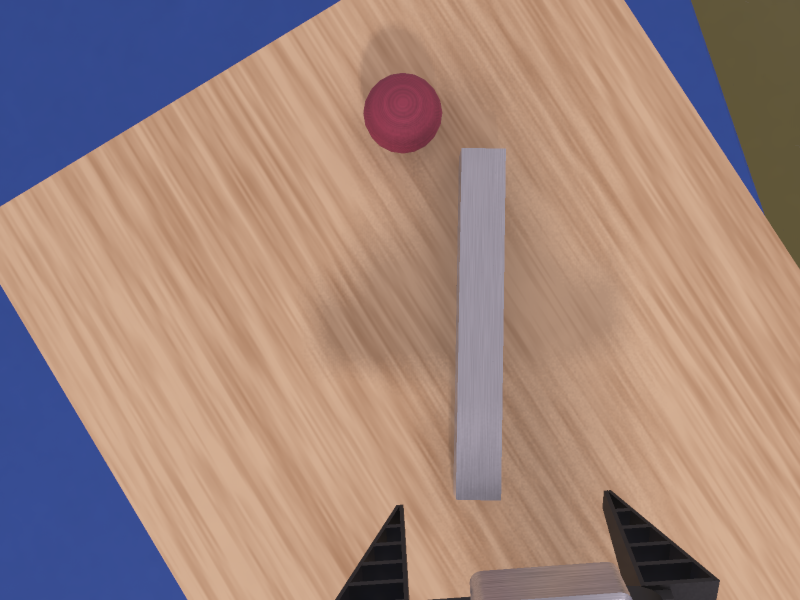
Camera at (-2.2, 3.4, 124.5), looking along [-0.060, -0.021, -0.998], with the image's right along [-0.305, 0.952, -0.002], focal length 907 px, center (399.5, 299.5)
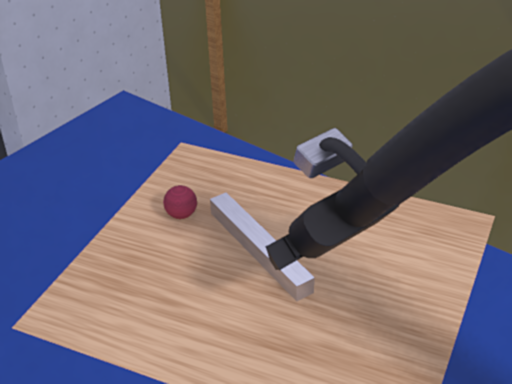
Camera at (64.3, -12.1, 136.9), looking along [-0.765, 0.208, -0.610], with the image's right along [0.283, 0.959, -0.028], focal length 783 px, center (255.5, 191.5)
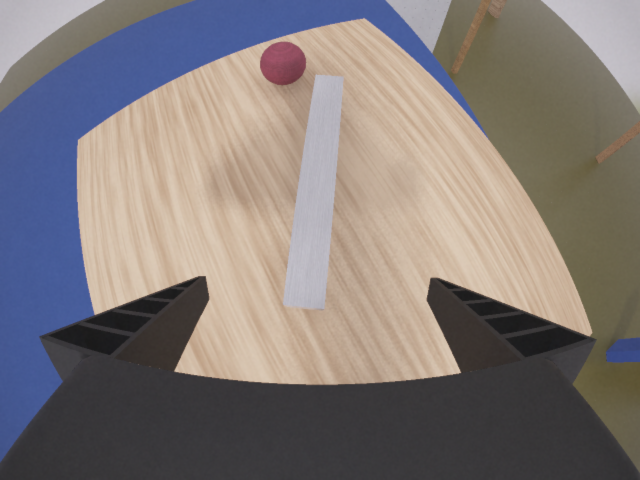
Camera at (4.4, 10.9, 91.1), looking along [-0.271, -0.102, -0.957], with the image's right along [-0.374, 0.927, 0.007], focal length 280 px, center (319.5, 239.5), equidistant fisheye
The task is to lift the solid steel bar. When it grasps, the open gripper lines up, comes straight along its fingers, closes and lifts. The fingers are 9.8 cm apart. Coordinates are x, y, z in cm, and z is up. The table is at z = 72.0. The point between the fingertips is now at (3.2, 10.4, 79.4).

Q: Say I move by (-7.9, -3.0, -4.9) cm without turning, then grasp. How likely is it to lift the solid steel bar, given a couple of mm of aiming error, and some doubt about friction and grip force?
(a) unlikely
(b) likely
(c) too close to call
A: c

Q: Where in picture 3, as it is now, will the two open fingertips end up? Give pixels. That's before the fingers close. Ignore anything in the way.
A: (249, 175) and (389, 176)

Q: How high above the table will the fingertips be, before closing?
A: 2.4 cm

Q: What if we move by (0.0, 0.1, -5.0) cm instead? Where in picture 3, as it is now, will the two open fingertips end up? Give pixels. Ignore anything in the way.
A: (239, 299) and (399, 299)

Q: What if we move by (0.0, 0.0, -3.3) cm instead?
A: (230, 295) and (406, 296)
